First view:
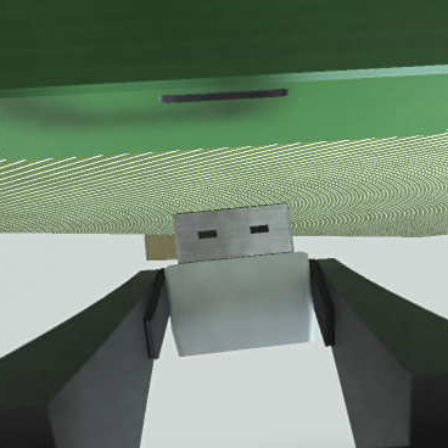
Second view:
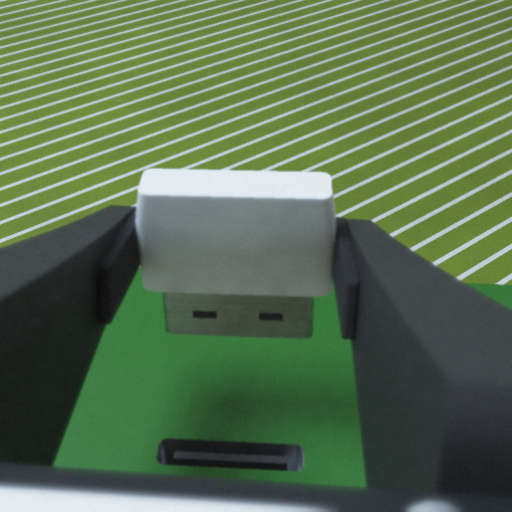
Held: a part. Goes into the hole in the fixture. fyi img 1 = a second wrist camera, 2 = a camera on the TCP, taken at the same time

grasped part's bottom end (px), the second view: (239, 327)
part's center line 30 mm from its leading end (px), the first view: (245, 341)
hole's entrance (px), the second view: (230, 454)

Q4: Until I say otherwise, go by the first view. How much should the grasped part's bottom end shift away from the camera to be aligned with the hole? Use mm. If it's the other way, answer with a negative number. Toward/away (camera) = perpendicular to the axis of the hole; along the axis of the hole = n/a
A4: -10

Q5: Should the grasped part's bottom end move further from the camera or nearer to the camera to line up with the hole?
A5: nearer
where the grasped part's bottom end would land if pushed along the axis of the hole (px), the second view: (238, 411)
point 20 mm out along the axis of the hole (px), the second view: (231, 378)
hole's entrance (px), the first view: (224, 95)

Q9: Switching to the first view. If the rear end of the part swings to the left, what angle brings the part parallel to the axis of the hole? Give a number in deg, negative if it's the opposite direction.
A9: 2
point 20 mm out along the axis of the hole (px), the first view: (232, 192)
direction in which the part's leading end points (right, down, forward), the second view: [0.01, 0.84, 0.55]

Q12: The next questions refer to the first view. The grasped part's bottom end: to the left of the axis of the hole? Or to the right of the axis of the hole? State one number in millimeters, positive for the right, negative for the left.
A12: 0

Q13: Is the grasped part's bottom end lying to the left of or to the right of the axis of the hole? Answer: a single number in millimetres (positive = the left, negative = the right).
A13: 0

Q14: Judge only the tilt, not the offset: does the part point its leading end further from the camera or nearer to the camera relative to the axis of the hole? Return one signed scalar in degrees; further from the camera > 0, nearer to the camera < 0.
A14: 1
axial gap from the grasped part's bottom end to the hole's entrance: 22 mm
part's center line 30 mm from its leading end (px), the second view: (235, 190)
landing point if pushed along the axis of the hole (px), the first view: (223, 109)
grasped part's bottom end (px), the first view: (231, 209)
